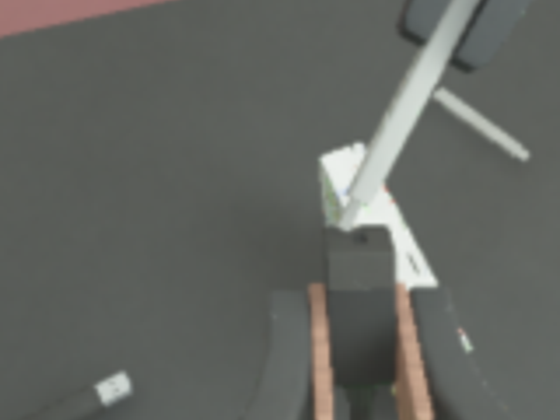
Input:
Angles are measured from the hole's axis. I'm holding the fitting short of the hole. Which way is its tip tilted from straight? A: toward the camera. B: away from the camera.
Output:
A
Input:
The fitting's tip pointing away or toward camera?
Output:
toward
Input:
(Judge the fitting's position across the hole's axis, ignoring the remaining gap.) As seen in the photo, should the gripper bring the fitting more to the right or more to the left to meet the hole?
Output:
It should bring it more to the right.
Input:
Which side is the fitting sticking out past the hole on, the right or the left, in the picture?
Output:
left
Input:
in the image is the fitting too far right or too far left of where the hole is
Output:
too far left
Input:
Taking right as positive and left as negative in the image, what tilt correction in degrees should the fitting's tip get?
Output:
29°
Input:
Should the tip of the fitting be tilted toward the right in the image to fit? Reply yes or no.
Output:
yes
